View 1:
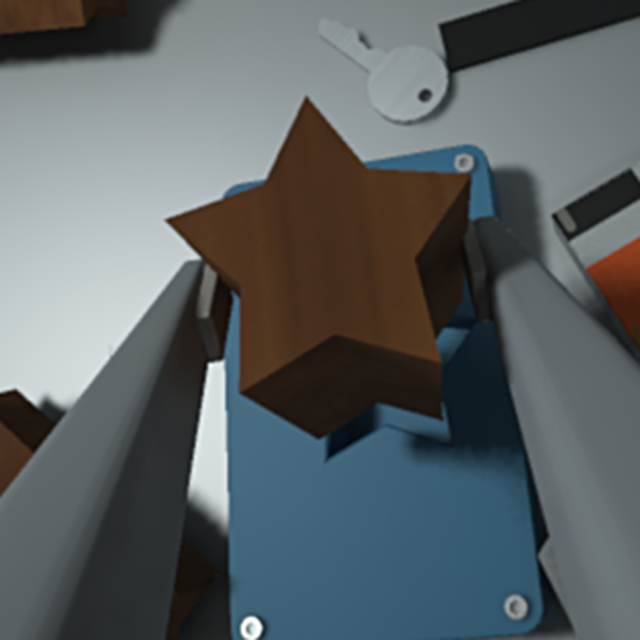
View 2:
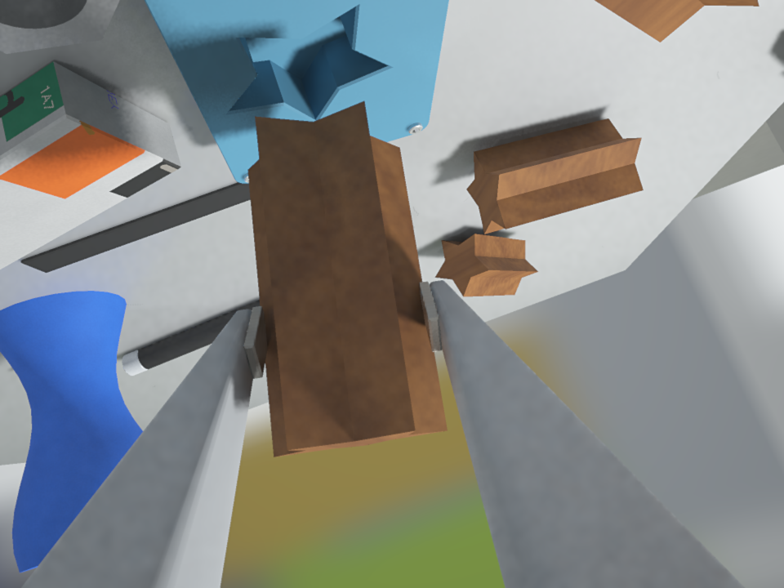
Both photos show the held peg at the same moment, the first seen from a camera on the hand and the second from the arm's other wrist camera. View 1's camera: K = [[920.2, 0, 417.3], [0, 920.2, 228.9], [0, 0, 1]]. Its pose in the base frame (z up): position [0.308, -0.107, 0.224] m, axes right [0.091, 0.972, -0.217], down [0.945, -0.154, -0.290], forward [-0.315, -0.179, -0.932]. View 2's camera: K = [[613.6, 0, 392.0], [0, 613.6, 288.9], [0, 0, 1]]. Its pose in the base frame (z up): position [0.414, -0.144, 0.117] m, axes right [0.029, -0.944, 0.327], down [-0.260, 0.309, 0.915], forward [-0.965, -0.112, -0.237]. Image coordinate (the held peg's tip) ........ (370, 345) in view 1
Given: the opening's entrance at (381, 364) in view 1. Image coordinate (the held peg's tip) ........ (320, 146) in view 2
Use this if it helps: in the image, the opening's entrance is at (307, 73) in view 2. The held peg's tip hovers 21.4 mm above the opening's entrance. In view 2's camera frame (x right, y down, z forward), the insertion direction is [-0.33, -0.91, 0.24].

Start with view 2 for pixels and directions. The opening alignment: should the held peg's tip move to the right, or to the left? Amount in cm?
0.31 cm right
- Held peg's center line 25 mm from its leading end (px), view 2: (331, 235)
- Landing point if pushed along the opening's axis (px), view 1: (394, 361)
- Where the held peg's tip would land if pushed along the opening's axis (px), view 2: (296, 77)
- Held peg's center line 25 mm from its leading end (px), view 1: (359, 321)

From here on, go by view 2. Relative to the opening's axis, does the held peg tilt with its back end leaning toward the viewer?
Yes

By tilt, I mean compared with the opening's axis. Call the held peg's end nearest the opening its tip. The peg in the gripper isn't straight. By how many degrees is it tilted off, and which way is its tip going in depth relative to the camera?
2°, tip away from the camera
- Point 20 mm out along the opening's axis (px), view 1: (357, 350)
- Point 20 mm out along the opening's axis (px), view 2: (330, 137)

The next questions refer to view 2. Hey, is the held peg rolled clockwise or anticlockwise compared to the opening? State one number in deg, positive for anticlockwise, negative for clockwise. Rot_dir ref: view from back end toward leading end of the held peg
3

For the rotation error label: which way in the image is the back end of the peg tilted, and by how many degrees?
Left, 11°
